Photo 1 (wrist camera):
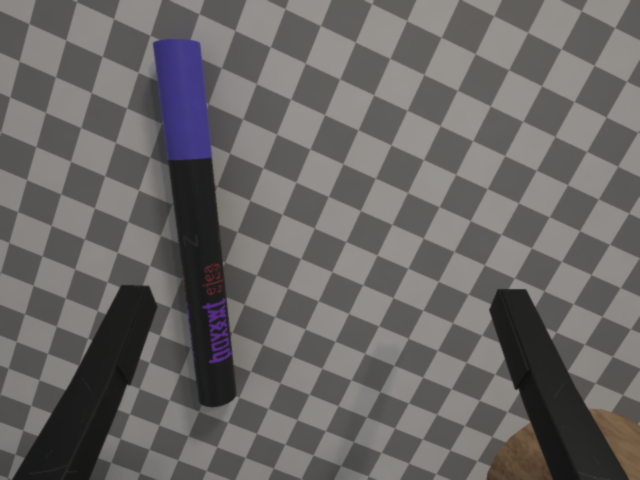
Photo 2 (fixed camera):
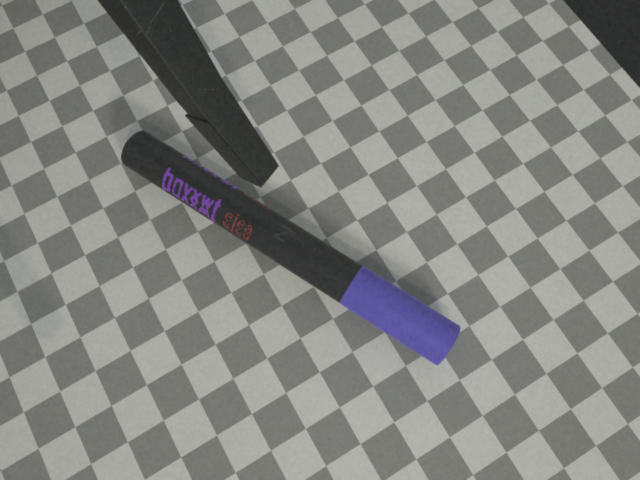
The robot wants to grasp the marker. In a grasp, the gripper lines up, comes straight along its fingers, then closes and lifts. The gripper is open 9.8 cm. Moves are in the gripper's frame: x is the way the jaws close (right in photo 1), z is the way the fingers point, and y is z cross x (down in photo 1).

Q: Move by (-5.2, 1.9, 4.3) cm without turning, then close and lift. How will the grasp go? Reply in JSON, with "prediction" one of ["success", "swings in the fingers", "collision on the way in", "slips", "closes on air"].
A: {"prediction": "success"}

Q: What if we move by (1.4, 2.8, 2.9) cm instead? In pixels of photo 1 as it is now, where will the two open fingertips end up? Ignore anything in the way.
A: (229, 283) and (488, 286)

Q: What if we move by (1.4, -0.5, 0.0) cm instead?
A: (198, 284) and (548, 288)
